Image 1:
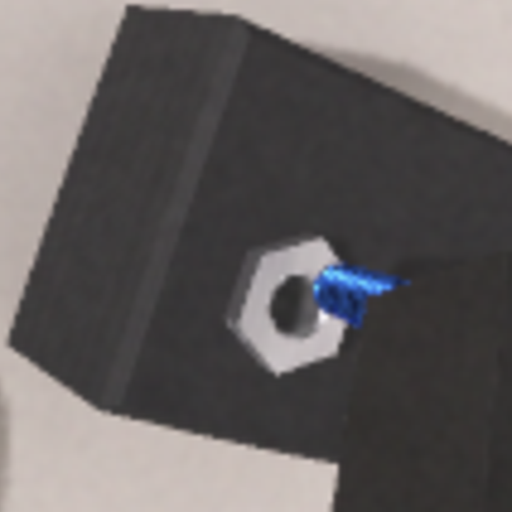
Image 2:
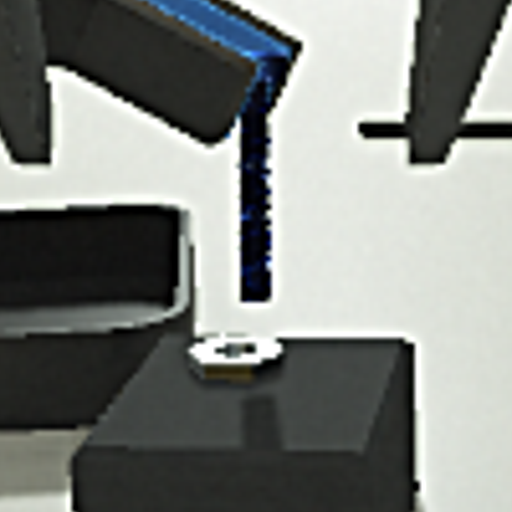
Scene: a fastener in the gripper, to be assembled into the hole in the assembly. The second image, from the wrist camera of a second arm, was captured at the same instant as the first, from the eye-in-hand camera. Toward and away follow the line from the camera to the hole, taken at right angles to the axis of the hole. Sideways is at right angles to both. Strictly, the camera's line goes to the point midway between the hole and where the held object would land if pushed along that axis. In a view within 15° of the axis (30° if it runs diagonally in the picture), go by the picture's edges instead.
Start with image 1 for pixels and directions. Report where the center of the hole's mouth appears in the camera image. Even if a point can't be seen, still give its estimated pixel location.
[299, 306]
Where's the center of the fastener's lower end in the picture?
[335, 289]
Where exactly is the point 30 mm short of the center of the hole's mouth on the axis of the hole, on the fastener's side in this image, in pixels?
[478, 374]
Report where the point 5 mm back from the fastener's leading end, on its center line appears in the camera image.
[360, 296]
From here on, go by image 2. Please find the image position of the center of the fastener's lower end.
[255, 299]
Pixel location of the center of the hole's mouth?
[236, 349]
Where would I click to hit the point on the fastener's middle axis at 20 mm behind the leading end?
[254, 181]
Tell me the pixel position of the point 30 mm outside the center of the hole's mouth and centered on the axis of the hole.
[226, 176]
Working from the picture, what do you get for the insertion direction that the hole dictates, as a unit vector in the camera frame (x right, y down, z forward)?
[0.05, 0.98, 0.19]
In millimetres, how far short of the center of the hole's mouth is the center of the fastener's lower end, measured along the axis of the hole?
8.2 mm
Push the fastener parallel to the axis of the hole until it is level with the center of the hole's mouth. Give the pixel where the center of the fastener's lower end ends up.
[257, 345]
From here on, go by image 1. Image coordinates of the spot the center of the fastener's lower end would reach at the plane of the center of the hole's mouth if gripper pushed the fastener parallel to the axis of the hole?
[292, 273]
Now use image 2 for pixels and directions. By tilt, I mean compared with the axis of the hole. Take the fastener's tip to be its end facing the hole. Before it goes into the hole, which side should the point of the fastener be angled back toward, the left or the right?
It should be angled back toward the right.
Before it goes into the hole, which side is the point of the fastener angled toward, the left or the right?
It's angled toward the left.
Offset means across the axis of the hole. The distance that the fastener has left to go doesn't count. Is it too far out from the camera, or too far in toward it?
Too far out from the camera, 1.6 mm.
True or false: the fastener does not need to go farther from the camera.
True
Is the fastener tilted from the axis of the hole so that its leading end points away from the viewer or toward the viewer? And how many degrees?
6 degrees toward
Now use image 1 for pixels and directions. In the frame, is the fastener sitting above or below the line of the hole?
Above
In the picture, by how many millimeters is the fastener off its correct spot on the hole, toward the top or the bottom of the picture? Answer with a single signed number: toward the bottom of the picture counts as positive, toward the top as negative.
-3.2 mm
